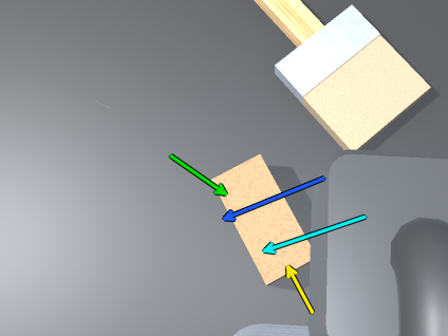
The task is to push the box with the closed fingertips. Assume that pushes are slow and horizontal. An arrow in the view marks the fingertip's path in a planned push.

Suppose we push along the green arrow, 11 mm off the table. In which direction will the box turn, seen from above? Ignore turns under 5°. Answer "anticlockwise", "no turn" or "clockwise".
no turn
